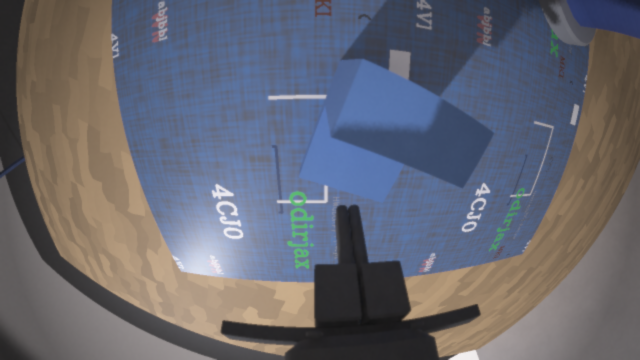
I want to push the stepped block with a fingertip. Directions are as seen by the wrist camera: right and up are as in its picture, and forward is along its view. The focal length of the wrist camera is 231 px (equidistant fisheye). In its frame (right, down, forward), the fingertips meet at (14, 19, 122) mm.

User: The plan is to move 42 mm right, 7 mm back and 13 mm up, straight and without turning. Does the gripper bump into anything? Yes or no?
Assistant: No

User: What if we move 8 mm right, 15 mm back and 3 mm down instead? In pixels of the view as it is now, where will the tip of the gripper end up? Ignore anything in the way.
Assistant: (366, 226)

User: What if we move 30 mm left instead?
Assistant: (289, 215)
